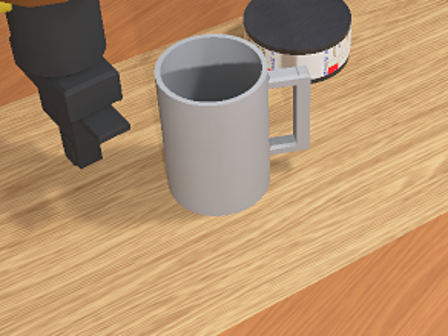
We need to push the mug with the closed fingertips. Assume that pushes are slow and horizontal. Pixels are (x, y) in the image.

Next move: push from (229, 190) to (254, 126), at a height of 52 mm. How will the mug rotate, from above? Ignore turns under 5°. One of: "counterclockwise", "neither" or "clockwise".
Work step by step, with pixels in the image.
In the image, it goes mostly up.
The center of mass is at (225, 130). Projected to the push's height, it's at (225, 122).
The push's line passes right of the center of mass.
Pushing up, right of the center of mass, turns it counterclockwise.
Answer: counterclockwise
